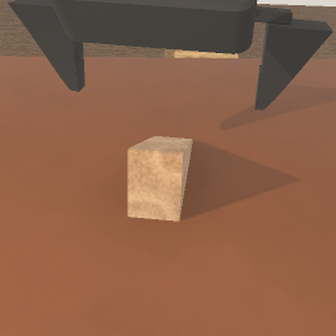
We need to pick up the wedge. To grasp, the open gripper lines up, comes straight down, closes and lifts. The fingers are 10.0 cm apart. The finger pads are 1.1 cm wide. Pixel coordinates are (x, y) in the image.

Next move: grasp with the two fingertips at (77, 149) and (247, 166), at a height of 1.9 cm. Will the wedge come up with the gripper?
Yes
